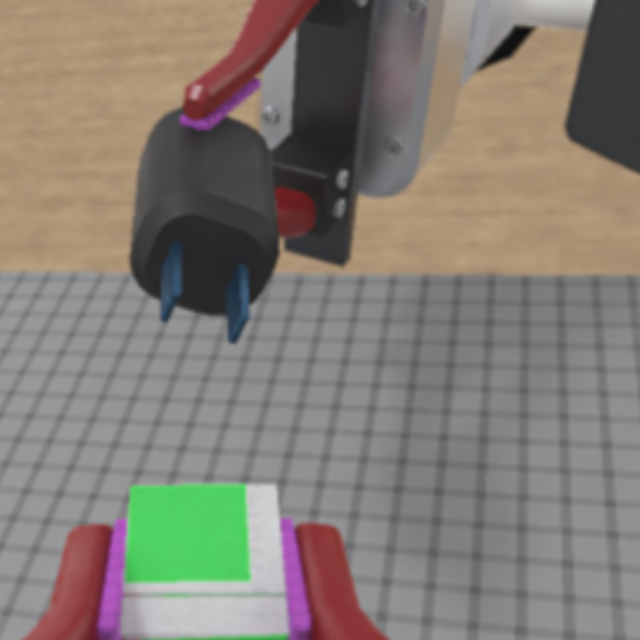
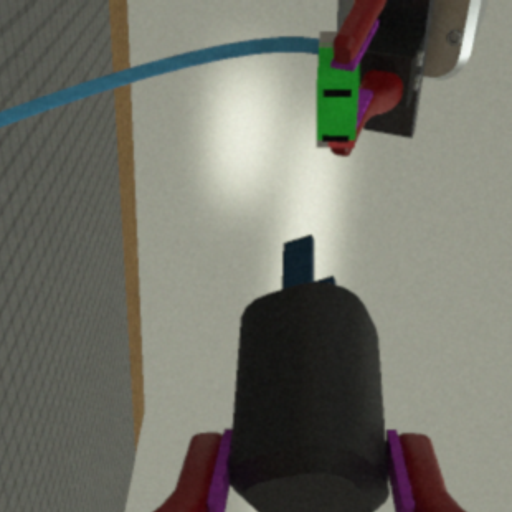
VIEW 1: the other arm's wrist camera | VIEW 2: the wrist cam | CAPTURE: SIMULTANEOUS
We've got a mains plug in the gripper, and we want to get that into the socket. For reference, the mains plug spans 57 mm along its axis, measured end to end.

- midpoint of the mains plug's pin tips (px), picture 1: [204, 320]
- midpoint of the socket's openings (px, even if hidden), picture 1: [203, 514]
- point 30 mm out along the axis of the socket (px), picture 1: [202, 375]
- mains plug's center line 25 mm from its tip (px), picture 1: [204, 241]
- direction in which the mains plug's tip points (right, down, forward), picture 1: [-0.01, 0.71, -0.70]
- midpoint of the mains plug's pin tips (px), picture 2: [310, 260]
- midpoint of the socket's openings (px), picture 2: [336, 116]
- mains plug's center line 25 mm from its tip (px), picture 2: [310, 353]
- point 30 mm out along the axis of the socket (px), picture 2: [333, 194]
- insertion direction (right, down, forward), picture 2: [0.07, -0.83, 0.55]
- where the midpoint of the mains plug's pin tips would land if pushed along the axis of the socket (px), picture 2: [319, 115]
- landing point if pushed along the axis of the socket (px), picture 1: [206, 538]
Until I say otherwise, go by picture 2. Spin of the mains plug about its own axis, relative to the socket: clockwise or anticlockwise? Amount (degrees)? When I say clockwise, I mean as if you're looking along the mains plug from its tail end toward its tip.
anticlockwise, 22°
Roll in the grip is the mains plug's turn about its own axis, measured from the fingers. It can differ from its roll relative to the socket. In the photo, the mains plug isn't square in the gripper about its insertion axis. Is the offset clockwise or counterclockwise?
Counterclockwise
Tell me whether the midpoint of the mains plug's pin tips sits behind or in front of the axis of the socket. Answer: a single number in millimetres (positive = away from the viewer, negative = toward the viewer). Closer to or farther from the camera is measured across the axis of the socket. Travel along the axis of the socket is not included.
-0.3
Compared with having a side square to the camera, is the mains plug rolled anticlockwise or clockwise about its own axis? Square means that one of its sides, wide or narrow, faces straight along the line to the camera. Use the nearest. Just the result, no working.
anticlockwise
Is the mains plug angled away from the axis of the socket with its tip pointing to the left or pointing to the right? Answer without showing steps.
left
